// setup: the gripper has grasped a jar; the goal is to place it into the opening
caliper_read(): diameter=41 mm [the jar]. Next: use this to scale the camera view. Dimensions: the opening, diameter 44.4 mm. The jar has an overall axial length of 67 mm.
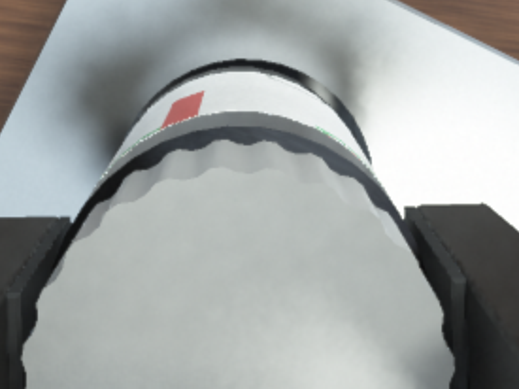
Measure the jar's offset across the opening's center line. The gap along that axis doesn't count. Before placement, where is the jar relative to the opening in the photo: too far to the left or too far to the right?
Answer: It's too far to the left.
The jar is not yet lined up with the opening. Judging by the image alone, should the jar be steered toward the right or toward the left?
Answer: Toward the right
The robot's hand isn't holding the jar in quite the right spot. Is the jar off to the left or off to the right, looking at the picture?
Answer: It's off to the left.
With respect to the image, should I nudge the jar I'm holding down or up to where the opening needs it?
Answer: down
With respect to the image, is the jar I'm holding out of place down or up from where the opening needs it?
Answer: up
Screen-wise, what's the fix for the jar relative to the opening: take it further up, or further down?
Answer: Take it further down on the screen.
